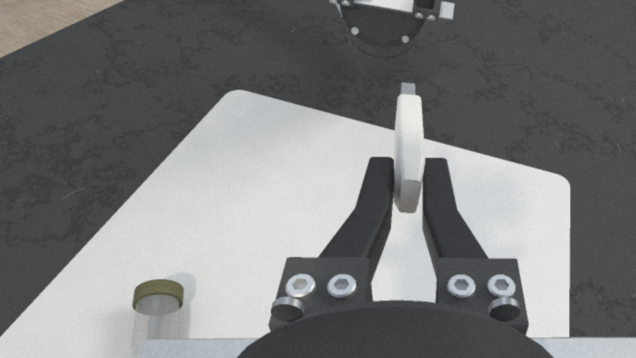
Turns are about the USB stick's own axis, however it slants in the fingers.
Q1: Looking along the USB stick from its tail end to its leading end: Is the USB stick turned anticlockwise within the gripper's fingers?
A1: No

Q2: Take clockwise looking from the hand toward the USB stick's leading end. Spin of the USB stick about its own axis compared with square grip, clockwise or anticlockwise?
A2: Clockwise
